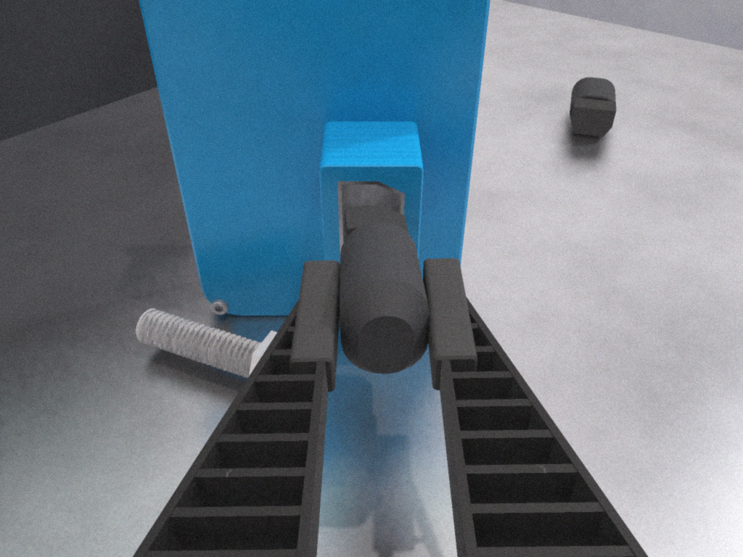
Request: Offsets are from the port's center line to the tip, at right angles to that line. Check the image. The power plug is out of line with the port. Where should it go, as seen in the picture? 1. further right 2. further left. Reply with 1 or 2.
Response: 2
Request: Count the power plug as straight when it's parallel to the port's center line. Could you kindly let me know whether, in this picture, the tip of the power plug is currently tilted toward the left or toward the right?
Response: The tip is tilted toward the left.
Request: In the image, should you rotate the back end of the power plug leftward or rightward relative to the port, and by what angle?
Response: Leftward, 2°
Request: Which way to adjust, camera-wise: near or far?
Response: Near.
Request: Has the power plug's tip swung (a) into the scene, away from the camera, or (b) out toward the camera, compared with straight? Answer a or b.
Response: a
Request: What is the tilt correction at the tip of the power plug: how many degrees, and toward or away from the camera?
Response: 8° toward the camera
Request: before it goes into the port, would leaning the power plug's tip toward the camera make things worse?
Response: no
